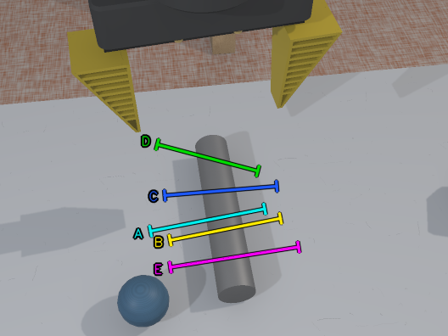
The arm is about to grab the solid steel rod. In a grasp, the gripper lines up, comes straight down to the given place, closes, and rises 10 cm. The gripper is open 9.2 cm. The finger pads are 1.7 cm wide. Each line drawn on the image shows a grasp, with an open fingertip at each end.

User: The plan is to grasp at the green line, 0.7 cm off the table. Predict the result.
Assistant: It swings in the fingers, since they grip too far from its center of mass.
